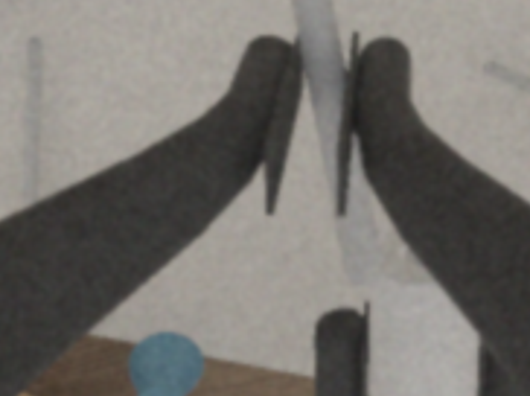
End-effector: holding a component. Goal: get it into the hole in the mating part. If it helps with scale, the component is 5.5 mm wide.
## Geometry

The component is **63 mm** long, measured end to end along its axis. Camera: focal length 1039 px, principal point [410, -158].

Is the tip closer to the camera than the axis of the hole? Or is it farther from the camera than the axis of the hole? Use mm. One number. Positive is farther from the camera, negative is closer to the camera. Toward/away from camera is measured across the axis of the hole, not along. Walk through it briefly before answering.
Tip at [368, 285], hole at [426, 252]
Gap along the axis ≈ 0.3 mm
Pushed straight in, it lands at [368, 287]
Its miss has a component of 35.9 px closer to the camera
Scale that way ≈ 4.07 px/mm
Offset = 35.9 / 4.07 = 8.8 mm
Final answer: -8.8

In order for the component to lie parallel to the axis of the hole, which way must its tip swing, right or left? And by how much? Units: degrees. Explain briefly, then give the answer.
Tip at [368, 285]
30 mm back along its center line: [325, 69]
If it were straight, that would be at [371, 76]
The difference has a component of 47.6 px left
At about 7.5 px/mm, that's 47.6 / 7.5 = 6.3 mm
Its tail end leans asin(6.3 / 30) = 12° that way, so its tip points right
Final answer: Left, 12°

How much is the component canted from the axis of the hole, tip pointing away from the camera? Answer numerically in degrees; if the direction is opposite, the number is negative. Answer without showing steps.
-9
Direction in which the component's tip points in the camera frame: [0.19, 0.98, 0.02]
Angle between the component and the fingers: 99°
